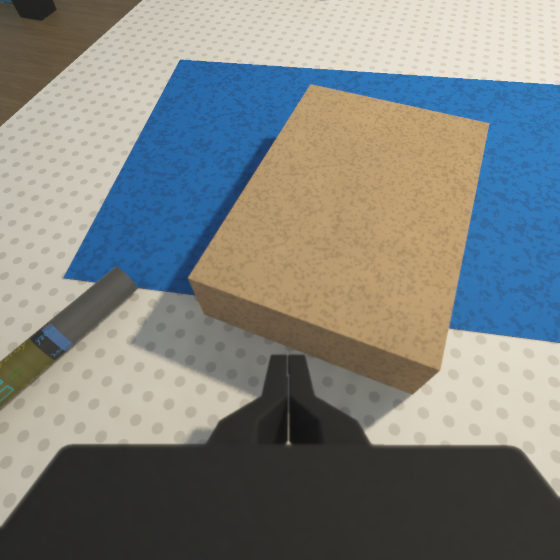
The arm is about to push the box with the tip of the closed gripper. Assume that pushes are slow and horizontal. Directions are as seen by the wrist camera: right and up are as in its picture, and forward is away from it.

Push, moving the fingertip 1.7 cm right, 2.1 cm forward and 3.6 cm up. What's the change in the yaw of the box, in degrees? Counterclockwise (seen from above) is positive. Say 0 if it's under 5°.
0
